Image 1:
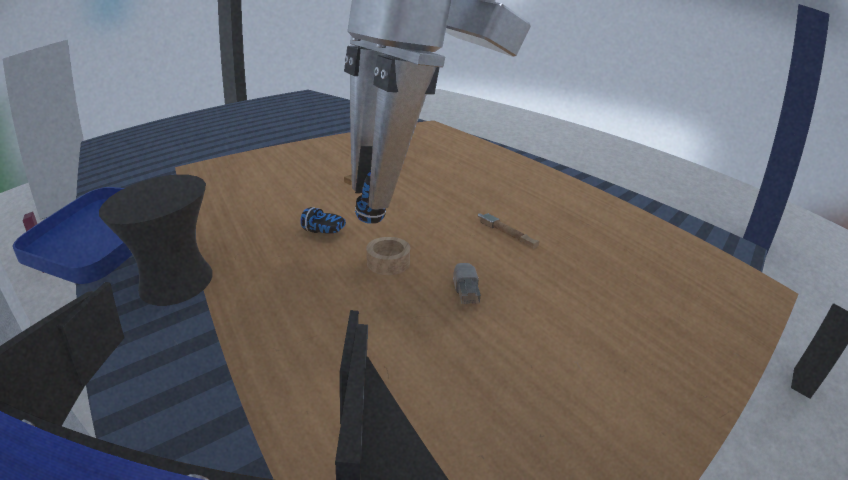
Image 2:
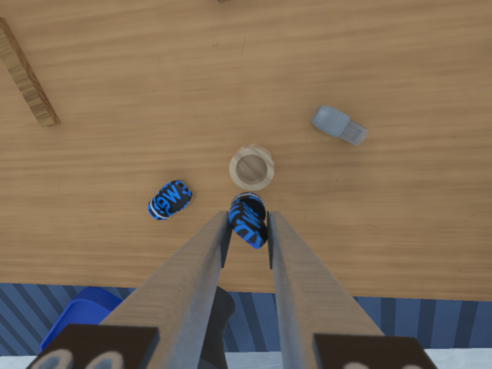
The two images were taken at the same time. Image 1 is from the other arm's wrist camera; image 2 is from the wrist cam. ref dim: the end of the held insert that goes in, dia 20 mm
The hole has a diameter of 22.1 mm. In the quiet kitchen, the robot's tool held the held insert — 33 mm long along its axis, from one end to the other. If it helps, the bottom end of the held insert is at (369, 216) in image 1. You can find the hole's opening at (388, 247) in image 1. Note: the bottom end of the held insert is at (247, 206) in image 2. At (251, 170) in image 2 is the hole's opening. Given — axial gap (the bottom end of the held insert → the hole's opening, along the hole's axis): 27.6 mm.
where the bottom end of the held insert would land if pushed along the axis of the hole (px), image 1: (370, 252)
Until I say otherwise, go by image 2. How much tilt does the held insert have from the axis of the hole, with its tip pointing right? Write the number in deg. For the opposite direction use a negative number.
-7
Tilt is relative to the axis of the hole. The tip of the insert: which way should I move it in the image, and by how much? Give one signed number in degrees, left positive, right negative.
-7°
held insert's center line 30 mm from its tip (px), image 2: (249, 232)
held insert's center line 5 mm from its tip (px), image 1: (370, 210)
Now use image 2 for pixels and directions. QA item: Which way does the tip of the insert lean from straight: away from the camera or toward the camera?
The tip leans 6° away from the camera.
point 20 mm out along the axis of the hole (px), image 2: (248, 180)
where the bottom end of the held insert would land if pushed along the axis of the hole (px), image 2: (251, 188)
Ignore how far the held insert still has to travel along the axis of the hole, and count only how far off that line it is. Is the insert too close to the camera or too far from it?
Too far
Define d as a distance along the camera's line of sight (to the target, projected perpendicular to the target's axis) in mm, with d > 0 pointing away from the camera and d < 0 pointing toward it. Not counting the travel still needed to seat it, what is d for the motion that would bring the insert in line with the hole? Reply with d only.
-13.2
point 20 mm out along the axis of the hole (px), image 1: (388, 222)
